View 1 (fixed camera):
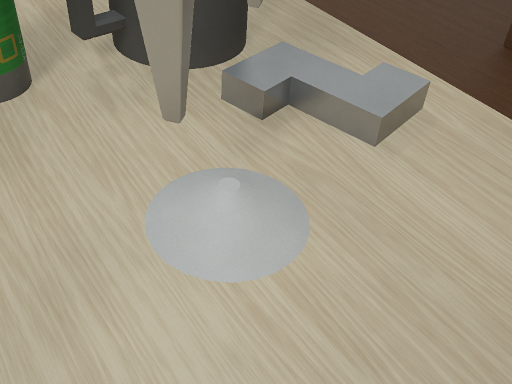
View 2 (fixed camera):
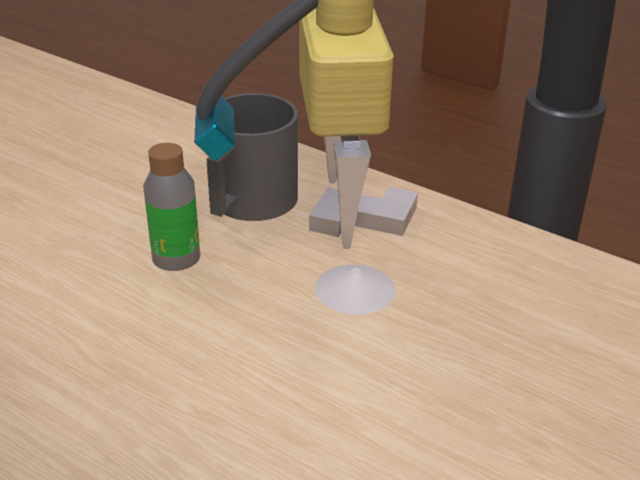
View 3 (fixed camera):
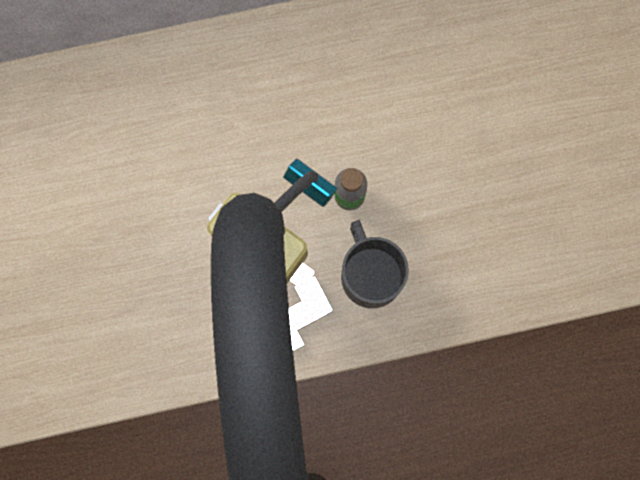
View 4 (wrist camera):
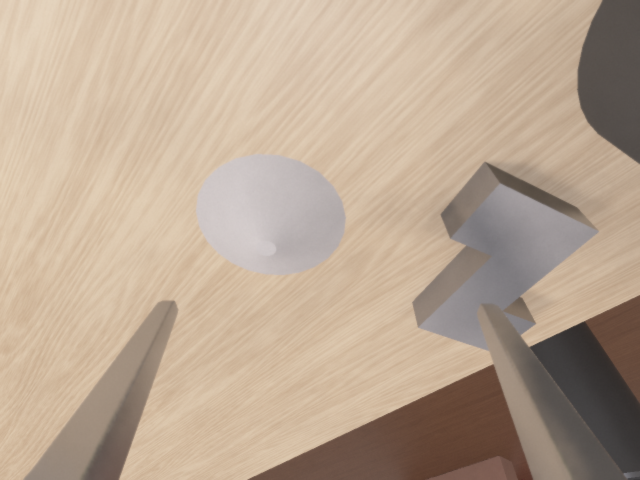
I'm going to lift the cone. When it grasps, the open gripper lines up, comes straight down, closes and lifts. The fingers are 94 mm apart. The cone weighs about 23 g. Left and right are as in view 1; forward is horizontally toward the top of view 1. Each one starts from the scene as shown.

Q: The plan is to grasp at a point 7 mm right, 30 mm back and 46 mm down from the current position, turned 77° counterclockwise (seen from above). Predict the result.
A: It slips out of the fingers as they lift.

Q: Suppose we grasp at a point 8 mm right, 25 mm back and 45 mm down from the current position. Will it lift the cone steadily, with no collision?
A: No.
